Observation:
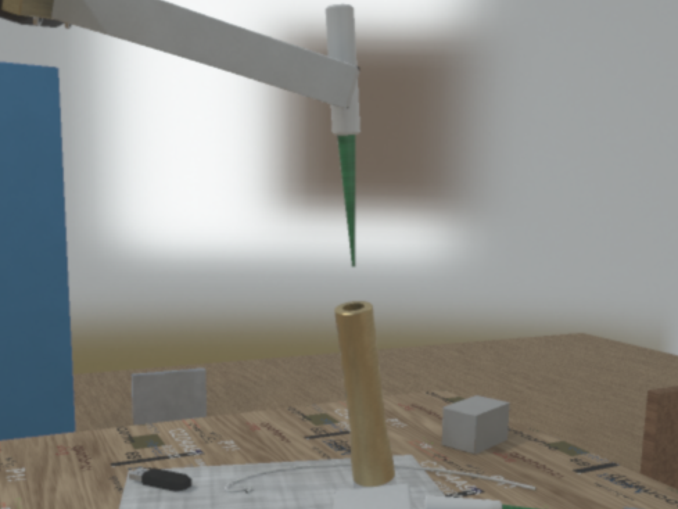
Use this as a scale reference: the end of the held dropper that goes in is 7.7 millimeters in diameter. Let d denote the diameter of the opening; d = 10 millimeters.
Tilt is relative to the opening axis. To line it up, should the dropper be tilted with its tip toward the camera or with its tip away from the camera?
Tilt it 5° with its tip away from the camera.
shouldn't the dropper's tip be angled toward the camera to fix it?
no
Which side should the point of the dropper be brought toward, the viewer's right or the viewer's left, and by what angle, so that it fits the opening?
The viewer's right, 4°
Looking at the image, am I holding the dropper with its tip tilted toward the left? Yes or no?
Yes
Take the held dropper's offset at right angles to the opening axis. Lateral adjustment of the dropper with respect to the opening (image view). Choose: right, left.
Left
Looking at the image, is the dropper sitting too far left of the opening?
No
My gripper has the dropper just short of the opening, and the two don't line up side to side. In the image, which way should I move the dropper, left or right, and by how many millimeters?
Left, 2.1 mm
